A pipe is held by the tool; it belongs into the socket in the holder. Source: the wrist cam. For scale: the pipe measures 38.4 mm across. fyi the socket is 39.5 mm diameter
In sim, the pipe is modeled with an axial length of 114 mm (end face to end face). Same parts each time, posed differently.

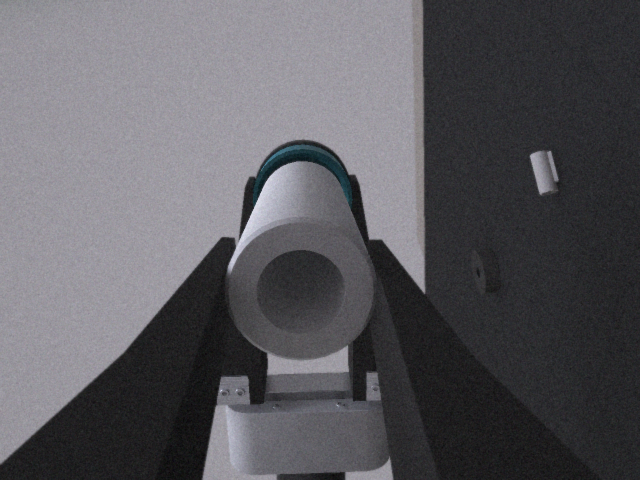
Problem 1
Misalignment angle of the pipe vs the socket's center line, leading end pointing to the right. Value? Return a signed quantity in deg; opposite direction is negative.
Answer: 0
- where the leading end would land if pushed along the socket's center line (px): (302, 199)

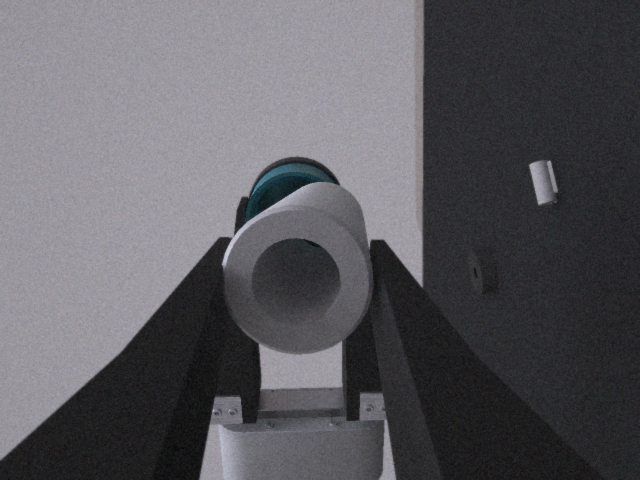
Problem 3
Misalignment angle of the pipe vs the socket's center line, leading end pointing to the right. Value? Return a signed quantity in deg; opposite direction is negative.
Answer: +5
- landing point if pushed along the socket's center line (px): (321, 221)

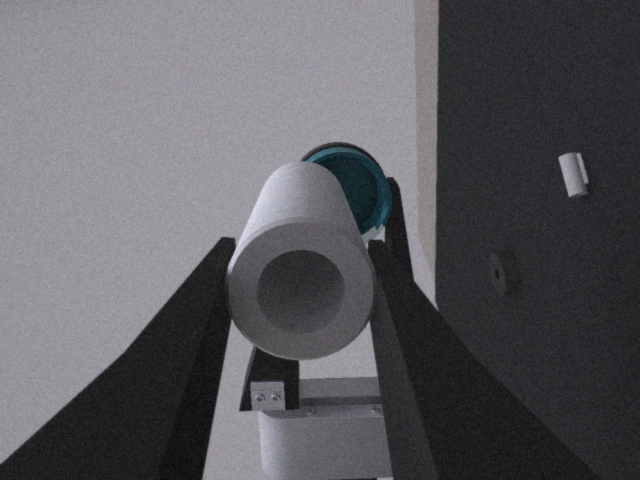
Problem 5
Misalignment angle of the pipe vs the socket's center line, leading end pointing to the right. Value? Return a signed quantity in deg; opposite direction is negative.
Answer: 0
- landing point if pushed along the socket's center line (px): (302, 200)

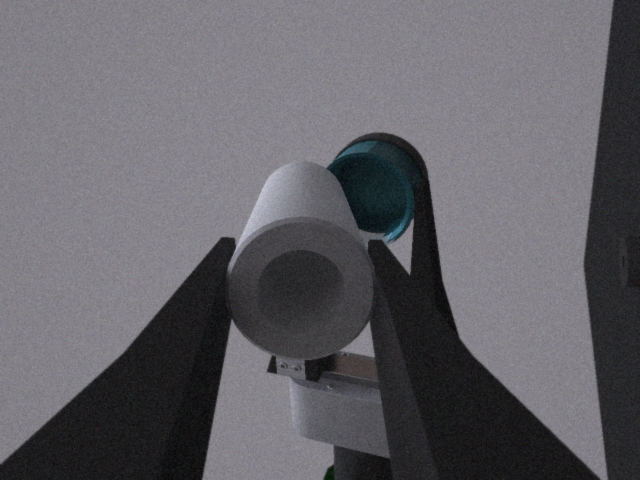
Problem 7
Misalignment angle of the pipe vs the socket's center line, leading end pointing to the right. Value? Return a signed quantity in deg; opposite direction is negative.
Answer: -20
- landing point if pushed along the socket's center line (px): (312, 194)

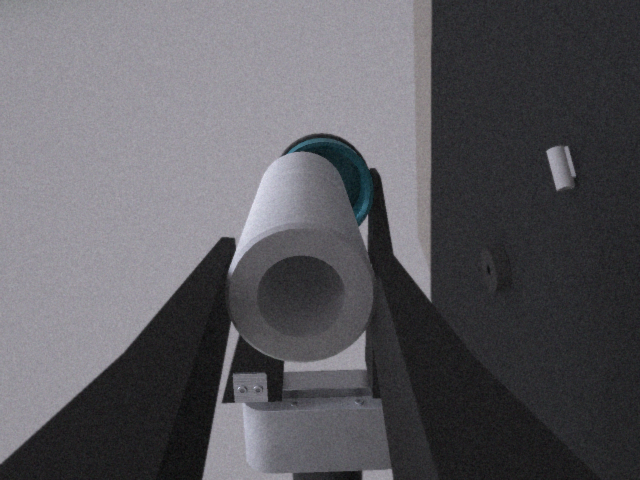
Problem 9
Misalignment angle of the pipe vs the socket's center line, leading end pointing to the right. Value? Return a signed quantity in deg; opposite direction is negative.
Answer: 0
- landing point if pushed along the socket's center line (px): (302, 191)

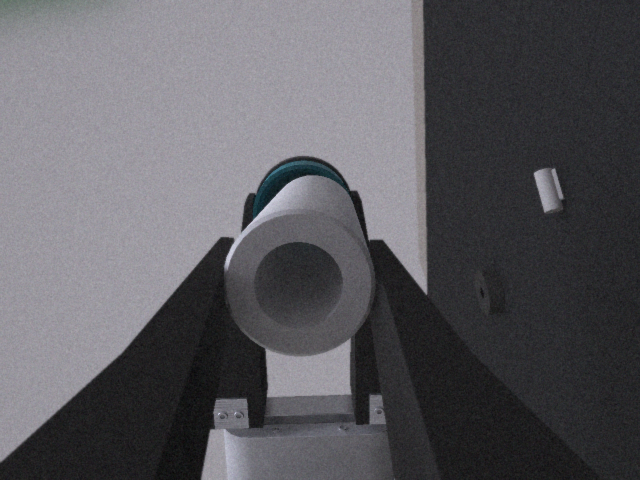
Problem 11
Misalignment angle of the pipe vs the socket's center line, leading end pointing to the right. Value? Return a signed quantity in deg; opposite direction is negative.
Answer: +3
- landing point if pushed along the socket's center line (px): (313, 215)

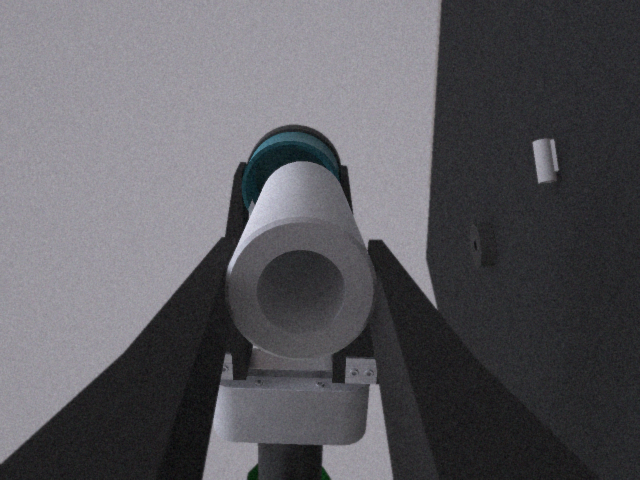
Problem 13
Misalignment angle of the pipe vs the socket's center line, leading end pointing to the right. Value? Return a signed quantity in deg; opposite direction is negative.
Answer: -1
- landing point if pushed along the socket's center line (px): (303, 195)

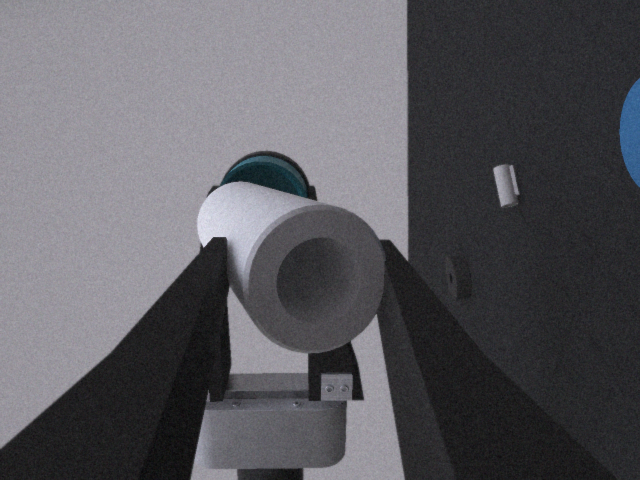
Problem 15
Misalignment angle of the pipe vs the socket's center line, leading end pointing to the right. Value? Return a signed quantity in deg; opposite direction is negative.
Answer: -17
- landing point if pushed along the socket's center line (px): (247, 211)
